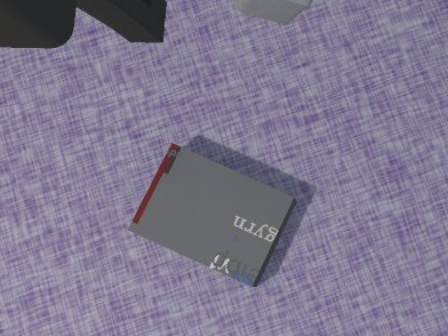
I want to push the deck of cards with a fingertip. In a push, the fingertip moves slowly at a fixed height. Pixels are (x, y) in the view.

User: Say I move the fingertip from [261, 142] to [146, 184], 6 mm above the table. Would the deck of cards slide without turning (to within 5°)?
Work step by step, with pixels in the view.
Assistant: In the view, it goes mostly left.
The center of mass is at [214, 215].
The push's line passes above the center of mass.
Pushing left, above the center of mass, turns it counterclockwise.
Answer: No.
